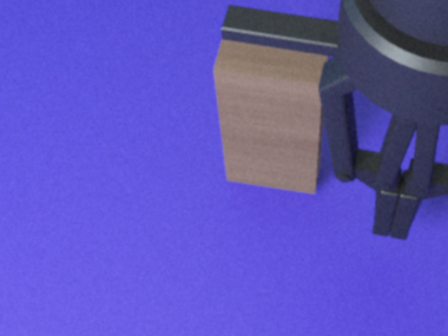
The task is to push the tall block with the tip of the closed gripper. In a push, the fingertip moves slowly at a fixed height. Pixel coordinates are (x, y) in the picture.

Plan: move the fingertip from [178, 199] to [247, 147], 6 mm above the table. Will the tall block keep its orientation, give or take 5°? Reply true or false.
false

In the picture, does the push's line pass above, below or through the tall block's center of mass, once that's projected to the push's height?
Above it

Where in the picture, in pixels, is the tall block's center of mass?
[272, 121]

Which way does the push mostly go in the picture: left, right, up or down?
right
